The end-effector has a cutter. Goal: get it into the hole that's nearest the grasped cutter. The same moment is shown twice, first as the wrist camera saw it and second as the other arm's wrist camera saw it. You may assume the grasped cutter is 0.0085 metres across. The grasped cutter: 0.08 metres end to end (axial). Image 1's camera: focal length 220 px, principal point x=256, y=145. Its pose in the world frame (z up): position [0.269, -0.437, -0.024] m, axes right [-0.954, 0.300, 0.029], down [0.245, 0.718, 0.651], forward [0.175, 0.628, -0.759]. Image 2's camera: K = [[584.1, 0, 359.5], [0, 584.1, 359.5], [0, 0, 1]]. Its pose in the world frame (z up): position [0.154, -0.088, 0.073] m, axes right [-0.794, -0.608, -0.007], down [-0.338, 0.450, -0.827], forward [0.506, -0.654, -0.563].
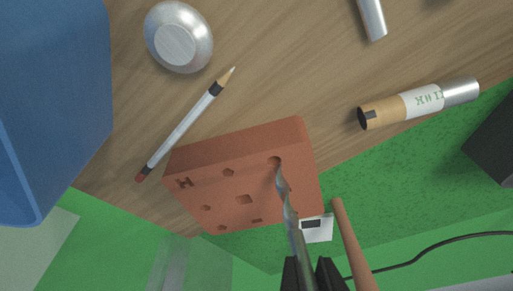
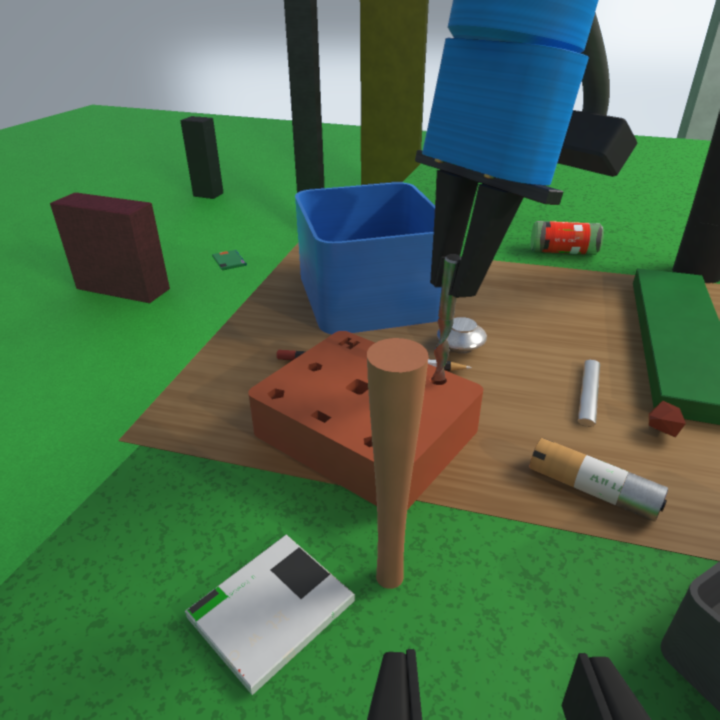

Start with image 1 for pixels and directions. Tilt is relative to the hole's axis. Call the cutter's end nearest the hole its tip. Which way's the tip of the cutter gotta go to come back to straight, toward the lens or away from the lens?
Away
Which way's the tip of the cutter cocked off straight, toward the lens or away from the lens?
Toward
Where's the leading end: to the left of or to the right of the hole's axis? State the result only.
Right
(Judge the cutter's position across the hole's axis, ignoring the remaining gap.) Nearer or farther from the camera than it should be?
farther
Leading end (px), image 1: x=277, y=167
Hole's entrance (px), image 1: x=274, y=161
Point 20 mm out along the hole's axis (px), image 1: x=277, y=185
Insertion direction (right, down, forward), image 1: [-0.03, -0.65, 0.76]
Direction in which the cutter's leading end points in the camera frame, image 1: [-0.12, -0.68, 0.72]
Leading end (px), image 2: x=438, y=378
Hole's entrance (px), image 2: x=438, y=380
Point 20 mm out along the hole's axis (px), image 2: x=440, y=351
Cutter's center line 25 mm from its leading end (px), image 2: x=442, y=344
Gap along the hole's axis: 0.33 cm
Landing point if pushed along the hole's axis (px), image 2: x=437, y=383
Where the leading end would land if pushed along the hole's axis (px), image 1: x=277, y=163
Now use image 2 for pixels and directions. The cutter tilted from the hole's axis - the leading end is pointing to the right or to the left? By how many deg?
Left, 2°
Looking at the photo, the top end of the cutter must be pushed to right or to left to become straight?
left
